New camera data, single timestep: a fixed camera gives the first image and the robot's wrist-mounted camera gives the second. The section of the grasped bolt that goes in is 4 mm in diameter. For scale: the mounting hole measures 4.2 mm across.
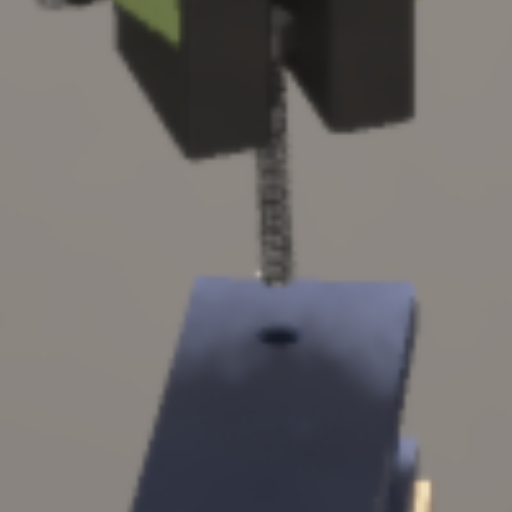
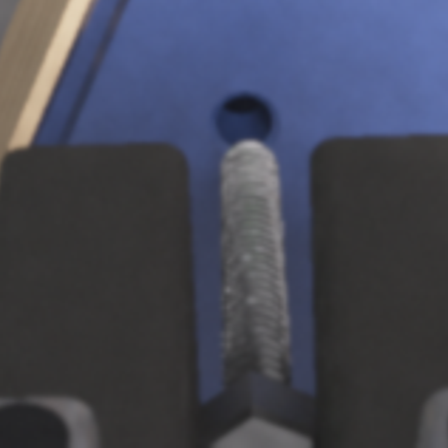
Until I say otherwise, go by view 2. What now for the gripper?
Tilt the grasped bolt's tail end 2° to the near side, pivoting on its tip. Then push it straight in.
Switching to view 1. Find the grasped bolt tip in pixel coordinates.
[277, 280]
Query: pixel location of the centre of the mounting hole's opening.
[279, 335]
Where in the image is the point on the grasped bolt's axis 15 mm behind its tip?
[272, 163]
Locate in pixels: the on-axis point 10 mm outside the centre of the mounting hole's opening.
[277, 256]
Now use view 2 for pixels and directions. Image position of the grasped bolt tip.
[249, 166]
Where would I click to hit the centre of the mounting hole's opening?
[244, 125]
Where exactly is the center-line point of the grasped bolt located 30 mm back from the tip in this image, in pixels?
[259, 435]
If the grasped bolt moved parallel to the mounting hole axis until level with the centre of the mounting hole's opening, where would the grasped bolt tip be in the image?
[244, 124]
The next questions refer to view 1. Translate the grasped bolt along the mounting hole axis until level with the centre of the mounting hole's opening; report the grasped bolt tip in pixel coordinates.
[279, 334]
